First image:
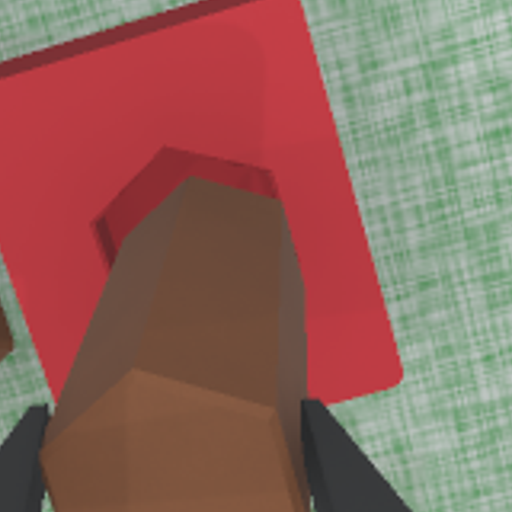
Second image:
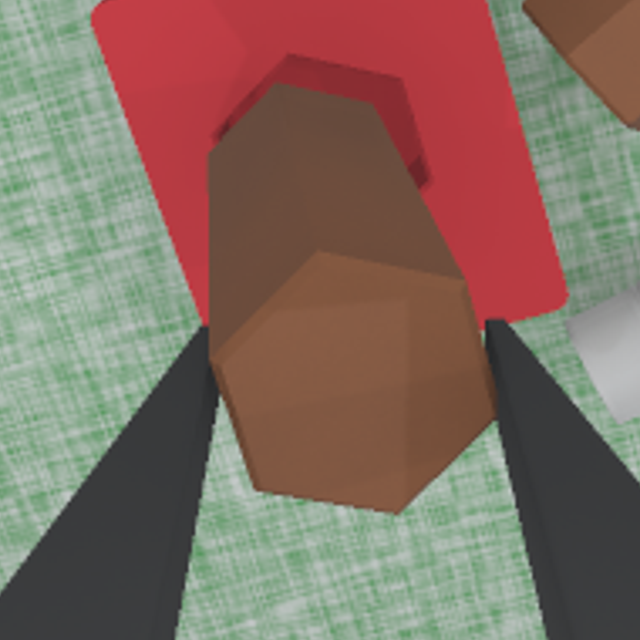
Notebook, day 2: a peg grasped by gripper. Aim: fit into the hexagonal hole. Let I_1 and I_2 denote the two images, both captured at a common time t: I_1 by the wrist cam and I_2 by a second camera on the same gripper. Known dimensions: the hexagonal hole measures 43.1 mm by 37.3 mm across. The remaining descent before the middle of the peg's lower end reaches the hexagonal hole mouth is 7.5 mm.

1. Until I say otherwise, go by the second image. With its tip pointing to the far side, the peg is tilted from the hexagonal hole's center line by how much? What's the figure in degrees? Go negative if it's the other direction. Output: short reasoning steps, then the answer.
Tip at (303, 171)
50 mm back along its center line: (330, 274)
If it were straight, that would be at (295, 286)
The difference has a component of 13.0 px to the near side
At about 6.06 px/mm, that's 13.0 / 6.06 = 2.1 mm
Its rear end leans asin(2.1 / 50) = 2° that way, so its tip points to the far side
=> 2
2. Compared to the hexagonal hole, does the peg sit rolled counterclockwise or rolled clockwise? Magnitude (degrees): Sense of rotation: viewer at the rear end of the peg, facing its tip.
1° clockwise
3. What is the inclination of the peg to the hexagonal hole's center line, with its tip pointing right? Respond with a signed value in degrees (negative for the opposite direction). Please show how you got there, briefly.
Tip at (303, 171)
50 mm back along its center line: (330, 274)
If it were straight, that would be at (295, 286)
The difference has a component of 34.1 px right
At about 6.61 px/mm, that's 34.1 / 6.61 = 5.2 mm
Its rear end leans asin(5.2 / 50) = 6° that way, so its tip points left
=> -6
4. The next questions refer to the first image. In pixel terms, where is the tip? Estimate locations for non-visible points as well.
(214, 260)
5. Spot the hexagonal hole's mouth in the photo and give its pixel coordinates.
(196, 247)
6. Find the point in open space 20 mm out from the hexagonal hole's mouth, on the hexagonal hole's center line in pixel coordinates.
(198, 280)
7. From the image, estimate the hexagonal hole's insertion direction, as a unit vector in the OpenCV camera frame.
[0.01, -0.24, 0.97]
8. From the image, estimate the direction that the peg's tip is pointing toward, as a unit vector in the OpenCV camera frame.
[0.12, -0.28, 0.95]
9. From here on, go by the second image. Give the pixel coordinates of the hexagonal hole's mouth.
(322, 158)
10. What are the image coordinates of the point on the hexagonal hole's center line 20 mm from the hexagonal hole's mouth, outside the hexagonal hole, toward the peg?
(321, 196)
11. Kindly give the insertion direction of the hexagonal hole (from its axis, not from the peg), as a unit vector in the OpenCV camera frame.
[0.01, -0.26, 0.96]
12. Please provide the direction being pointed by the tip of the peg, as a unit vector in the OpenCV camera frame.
[-0.10, -0.23, 0.97]
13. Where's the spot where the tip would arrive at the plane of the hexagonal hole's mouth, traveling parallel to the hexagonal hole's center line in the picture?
(304, 158)
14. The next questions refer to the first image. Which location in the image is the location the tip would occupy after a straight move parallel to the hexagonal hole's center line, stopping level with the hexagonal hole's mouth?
(213, 248)
